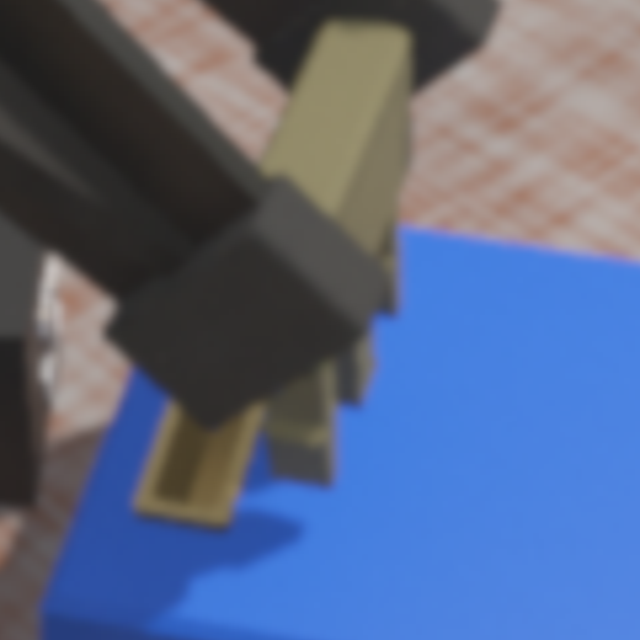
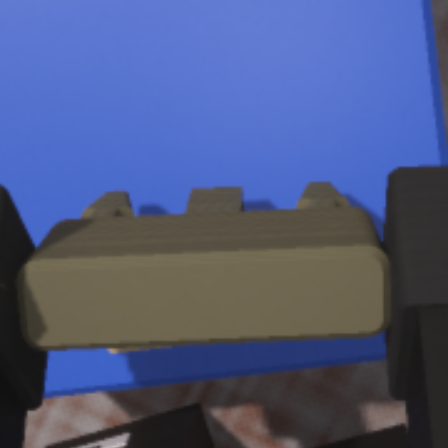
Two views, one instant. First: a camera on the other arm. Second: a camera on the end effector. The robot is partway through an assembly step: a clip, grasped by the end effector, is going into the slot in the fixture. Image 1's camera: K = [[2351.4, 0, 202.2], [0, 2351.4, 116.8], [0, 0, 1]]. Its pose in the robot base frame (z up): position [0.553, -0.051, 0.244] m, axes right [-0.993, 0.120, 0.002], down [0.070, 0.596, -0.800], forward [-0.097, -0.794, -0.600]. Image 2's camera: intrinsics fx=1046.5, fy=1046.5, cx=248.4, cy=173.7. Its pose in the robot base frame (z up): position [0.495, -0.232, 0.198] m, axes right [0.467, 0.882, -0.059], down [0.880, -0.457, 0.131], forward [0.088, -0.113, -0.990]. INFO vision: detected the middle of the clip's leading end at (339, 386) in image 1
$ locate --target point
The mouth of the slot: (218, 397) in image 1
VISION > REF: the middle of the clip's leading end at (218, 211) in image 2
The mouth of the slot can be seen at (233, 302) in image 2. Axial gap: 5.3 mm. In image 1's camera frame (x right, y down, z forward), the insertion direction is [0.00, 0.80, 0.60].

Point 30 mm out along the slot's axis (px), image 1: (220, 209)
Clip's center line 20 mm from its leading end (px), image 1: (330, 263)
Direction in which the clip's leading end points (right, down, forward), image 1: [0.09, 0.79, 0.61]
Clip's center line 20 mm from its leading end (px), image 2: (212, 249)
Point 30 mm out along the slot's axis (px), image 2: (215, 362)
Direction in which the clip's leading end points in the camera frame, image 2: [0.01, -0.21, 0.98]
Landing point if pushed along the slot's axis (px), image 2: (221, 205)
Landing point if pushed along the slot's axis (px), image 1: (338, 418)
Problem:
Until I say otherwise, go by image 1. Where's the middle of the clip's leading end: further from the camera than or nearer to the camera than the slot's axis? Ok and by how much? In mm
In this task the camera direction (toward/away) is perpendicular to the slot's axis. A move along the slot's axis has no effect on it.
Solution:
3.0 mm nearer
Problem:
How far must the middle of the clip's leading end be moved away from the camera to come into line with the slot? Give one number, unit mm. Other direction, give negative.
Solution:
3.0
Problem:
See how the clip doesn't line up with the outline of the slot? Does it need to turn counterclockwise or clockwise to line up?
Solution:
counterclockwise
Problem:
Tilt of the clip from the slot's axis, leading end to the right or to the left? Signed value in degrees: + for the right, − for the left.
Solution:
5
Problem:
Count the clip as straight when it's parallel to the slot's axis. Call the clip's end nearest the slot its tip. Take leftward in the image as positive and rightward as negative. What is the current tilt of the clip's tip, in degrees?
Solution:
-5°
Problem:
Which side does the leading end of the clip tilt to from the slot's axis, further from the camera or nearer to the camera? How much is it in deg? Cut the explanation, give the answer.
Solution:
1 degree further
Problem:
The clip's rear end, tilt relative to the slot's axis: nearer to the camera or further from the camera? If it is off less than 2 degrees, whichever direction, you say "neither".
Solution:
neither
